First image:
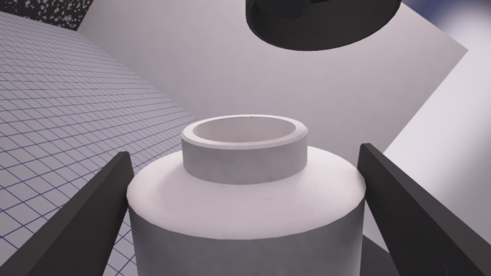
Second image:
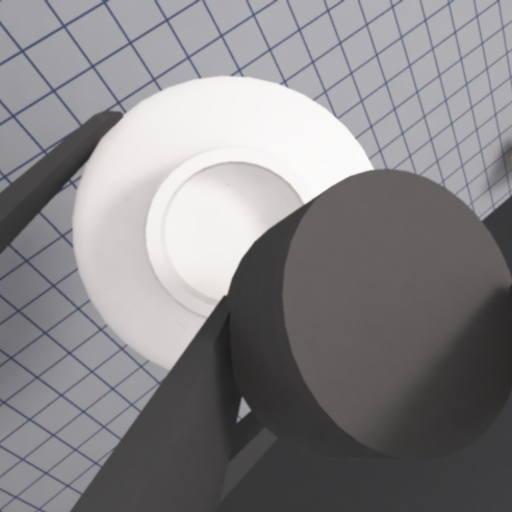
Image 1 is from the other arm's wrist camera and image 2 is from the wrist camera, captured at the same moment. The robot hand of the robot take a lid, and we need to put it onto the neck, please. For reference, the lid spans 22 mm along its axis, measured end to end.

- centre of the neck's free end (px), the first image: [244, 127]
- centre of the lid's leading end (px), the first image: [320, 15]
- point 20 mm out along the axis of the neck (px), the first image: [242, 64]
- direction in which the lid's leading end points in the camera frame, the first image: [-0.01, 0.97, -0.23]
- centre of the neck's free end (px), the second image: [238, 235]
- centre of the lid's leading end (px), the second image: [342, 330]
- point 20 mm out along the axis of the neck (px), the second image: [237, 240]
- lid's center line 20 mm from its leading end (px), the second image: [407, 309]
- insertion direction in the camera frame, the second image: [-0.22, -0.09, 0.97]
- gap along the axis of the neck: 33.6 mm
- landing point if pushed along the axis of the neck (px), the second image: [319, 302]
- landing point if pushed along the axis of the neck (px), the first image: [317, 123]
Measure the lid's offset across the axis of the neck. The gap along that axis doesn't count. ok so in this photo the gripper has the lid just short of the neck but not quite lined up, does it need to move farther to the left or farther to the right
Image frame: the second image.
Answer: farther to the left
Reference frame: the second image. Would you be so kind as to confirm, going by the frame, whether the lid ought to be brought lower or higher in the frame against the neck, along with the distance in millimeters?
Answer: Higher, 15.8 mm
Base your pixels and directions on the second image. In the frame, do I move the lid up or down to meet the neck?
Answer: up
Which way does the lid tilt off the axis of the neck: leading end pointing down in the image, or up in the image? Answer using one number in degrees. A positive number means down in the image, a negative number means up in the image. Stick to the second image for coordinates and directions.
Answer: 18
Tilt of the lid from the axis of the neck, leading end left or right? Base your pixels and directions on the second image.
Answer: left
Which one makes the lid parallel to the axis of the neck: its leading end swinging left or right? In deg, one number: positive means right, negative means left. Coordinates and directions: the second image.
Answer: 22
